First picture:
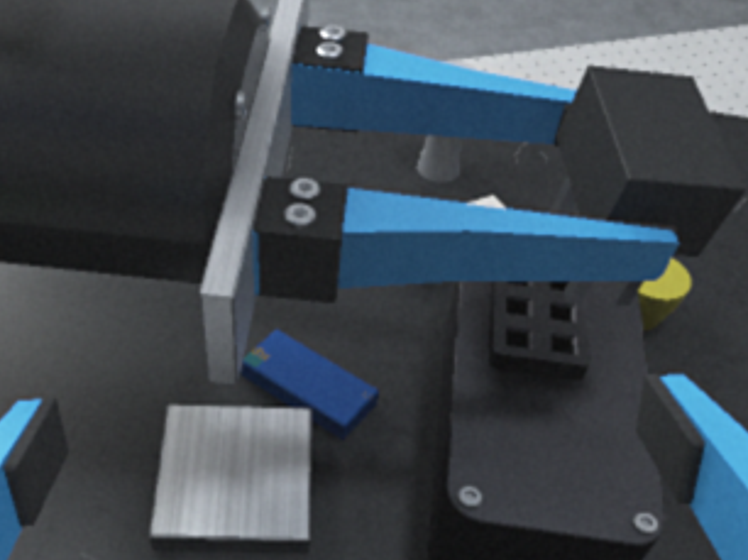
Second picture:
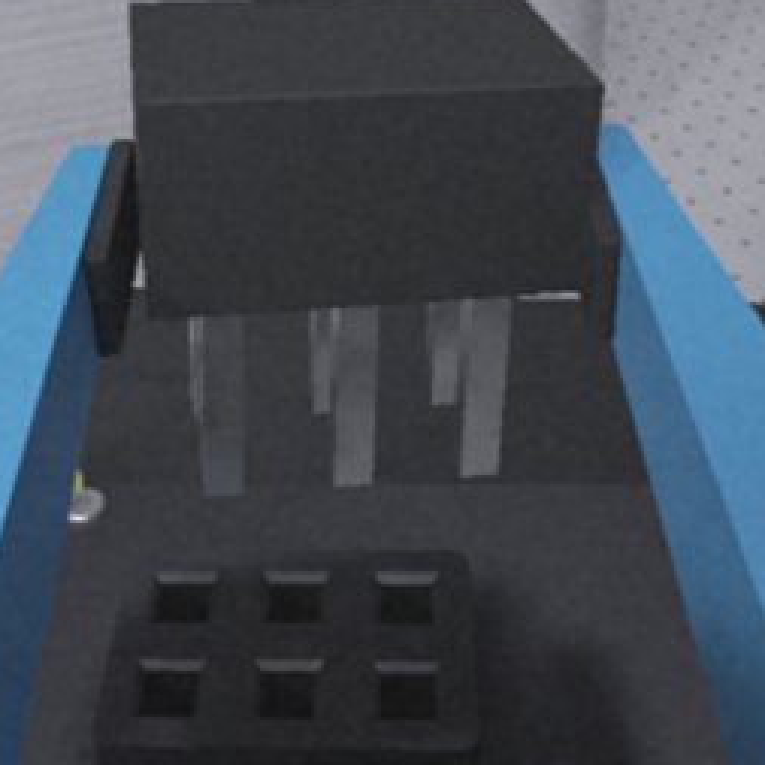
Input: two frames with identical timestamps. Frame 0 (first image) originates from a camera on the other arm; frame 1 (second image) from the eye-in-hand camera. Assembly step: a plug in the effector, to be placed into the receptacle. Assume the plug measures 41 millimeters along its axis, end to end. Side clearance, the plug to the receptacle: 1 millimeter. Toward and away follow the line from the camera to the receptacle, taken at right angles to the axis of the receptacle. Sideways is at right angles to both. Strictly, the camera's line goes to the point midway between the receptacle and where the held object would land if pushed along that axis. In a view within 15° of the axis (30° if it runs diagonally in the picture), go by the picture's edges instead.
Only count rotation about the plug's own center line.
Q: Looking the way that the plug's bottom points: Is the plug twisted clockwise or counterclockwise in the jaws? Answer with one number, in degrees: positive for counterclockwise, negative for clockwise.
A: 8.9
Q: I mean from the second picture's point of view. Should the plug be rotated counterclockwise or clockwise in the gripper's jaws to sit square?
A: clockwise
